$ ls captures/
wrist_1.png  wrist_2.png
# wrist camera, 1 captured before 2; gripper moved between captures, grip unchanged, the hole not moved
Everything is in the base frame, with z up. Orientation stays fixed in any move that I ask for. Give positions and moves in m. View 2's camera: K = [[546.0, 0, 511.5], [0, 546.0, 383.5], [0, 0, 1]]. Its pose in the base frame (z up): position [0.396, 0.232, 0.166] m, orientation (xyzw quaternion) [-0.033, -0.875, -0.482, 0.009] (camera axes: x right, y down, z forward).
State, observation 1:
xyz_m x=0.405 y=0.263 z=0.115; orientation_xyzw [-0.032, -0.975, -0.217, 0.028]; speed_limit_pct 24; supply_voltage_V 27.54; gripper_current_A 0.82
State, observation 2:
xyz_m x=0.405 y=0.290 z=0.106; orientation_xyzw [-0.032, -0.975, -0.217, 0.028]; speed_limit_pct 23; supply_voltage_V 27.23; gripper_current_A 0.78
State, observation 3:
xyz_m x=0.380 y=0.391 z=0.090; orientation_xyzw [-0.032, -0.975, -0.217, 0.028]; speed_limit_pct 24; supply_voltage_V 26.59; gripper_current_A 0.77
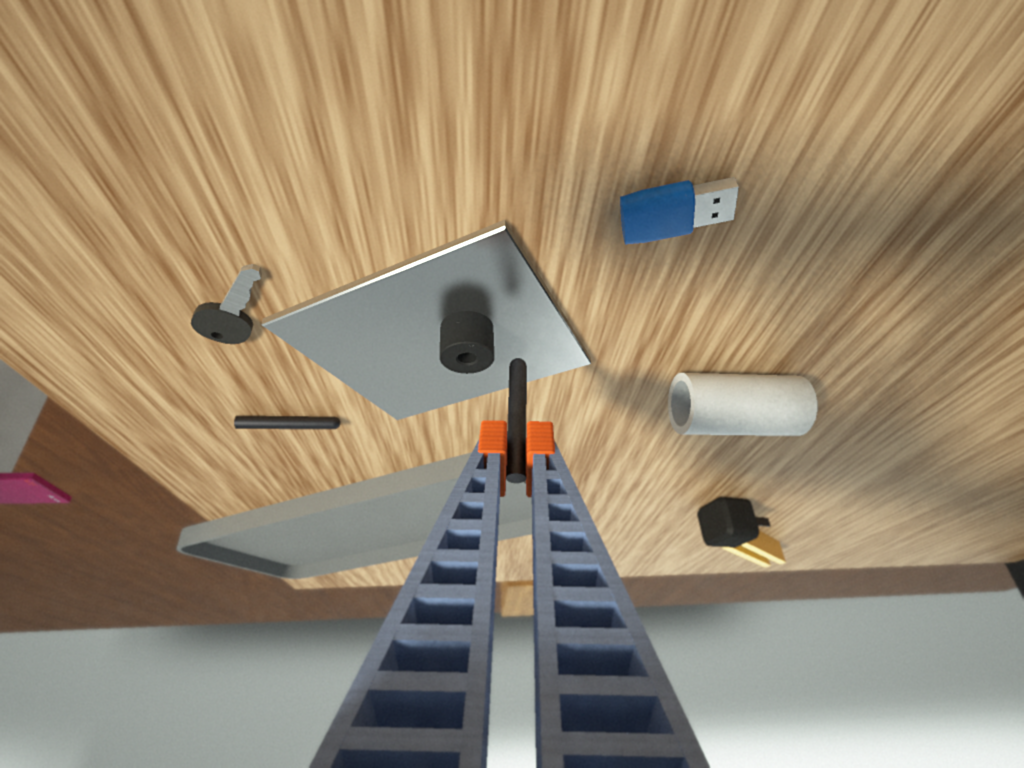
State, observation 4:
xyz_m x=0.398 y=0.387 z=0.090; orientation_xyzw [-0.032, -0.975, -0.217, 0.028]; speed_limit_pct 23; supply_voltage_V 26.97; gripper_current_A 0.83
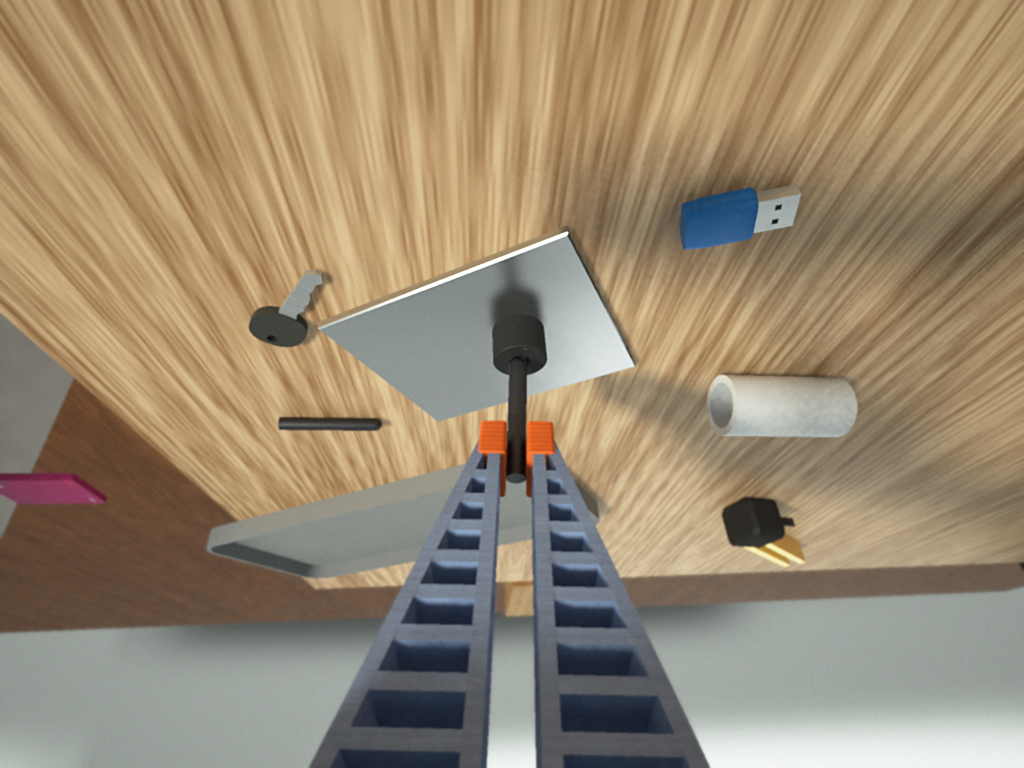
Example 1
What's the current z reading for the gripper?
0.090
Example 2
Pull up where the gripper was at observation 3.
x=0.380 y=0.391 z=0.090
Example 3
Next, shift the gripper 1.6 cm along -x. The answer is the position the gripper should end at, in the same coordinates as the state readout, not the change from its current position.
x=0.382 y=0.387 z=0.090
